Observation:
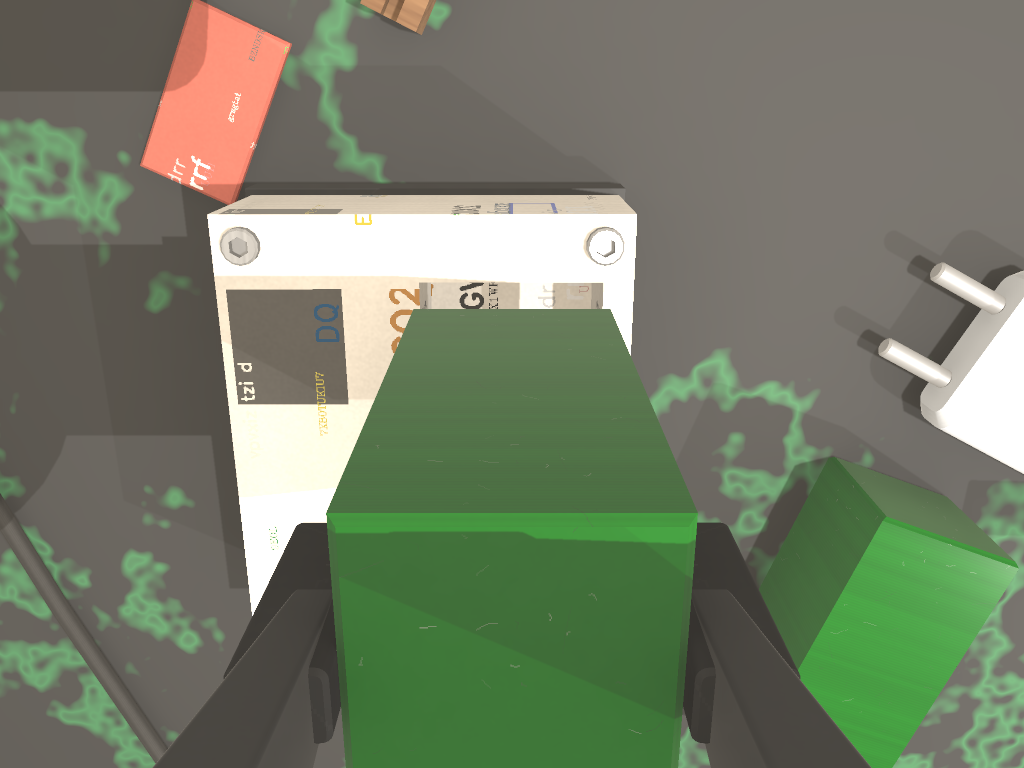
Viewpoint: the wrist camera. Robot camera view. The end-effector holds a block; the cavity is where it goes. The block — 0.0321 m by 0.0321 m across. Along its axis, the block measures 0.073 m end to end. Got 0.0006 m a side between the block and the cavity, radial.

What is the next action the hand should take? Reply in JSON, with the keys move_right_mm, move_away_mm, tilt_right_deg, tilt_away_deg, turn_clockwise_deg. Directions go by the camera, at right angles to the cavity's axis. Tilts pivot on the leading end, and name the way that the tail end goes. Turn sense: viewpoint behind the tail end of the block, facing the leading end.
{"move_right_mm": -0.1, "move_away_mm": -0.2, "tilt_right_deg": 0, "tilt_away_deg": 0, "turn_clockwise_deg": 0}

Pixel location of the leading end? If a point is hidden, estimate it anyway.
(511, 399)

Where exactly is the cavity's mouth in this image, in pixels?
(511, 370)

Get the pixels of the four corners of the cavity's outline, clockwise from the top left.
(419, 282), (603, 282), (597, 452), (425, 452)

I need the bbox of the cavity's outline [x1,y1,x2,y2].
[419, 282, 603, 452]

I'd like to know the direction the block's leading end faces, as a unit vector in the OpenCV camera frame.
[0.00, -0.33, 0.94]

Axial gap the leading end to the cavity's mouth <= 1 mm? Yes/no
No

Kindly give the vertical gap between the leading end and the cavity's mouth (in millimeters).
16

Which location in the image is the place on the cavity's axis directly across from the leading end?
(511, 398)

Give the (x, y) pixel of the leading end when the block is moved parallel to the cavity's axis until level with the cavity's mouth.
(511, 370)
